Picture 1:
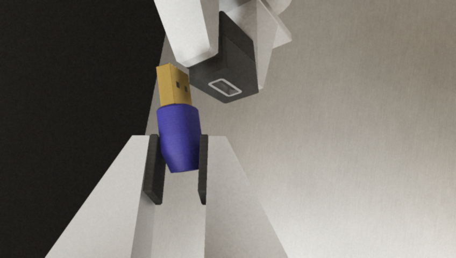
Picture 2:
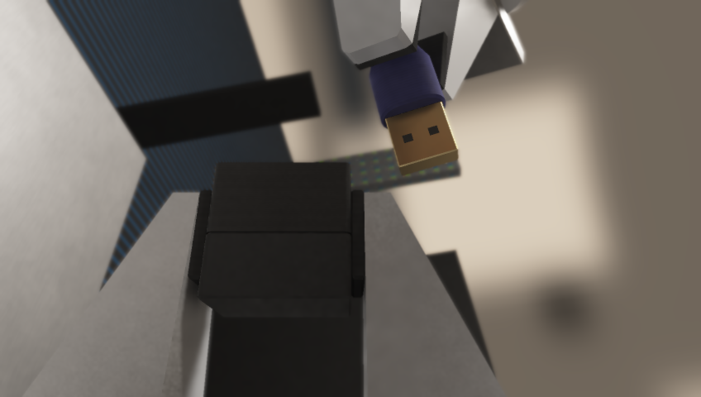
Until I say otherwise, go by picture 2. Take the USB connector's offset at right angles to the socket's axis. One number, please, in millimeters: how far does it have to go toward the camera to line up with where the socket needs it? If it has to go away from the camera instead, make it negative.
+1.6 mm

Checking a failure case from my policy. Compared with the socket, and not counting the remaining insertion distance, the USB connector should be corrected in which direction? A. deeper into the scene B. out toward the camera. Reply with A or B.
B

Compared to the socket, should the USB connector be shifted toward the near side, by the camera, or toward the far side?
Toward the near side, 1.6 mm.

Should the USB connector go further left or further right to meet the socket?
left

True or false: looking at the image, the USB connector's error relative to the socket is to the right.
True

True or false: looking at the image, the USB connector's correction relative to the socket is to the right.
False

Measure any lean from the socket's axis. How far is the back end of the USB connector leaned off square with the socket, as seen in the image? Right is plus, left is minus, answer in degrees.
-11.2°

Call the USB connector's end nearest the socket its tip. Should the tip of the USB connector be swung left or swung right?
It should be swung left.

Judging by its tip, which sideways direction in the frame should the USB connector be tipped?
Left
